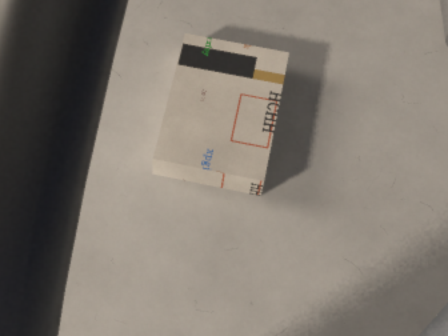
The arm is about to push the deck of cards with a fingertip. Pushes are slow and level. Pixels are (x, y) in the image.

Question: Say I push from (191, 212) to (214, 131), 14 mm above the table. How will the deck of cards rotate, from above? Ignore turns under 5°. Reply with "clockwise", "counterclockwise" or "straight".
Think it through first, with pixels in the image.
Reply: In the image, it goes mostly up.
The center of mass is at (221, 112).
The push's line passes through the center of mass.
Pushing up, through the center of mass, slides it with almost no turn.
Answer: straight
